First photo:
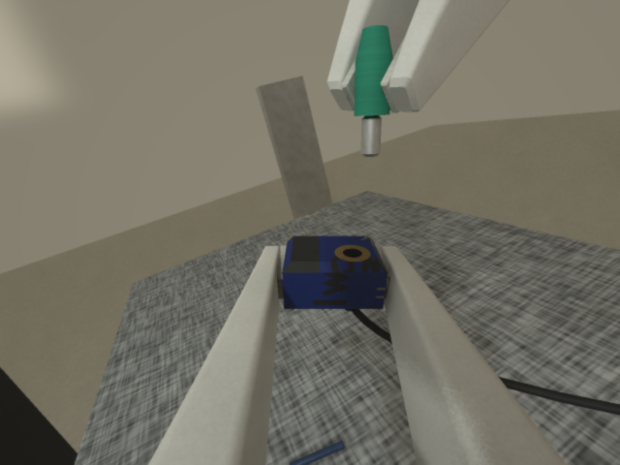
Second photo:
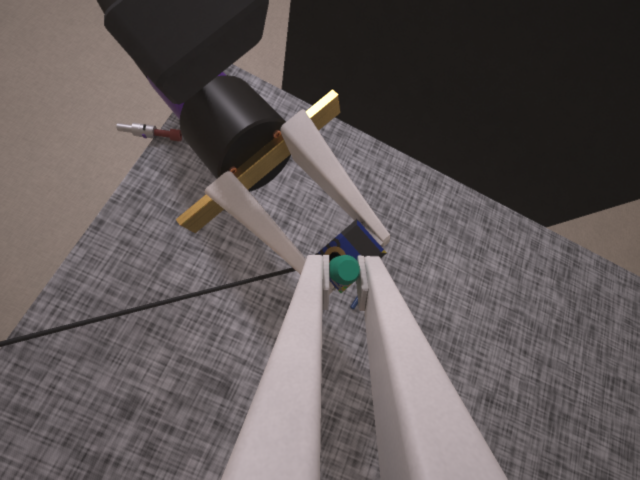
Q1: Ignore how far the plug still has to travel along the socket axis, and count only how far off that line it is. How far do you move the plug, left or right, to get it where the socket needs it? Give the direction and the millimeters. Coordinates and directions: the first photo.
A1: 3.2 mm left
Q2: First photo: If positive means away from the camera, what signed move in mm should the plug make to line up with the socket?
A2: -4.8 mm
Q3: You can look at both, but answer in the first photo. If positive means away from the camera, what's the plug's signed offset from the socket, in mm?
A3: +4.8 mm
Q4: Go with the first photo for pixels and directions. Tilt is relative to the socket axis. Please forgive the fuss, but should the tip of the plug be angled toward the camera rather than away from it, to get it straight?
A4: No
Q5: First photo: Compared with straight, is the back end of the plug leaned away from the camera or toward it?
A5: Away from the camera
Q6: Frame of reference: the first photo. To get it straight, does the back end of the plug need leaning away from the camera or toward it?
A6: Toward the camera
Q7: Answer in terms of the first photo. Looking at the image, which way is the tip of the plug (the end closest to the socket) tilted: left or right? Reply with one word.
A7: right
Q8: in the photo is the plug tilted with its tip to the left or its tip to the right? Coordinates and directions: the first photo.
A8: right
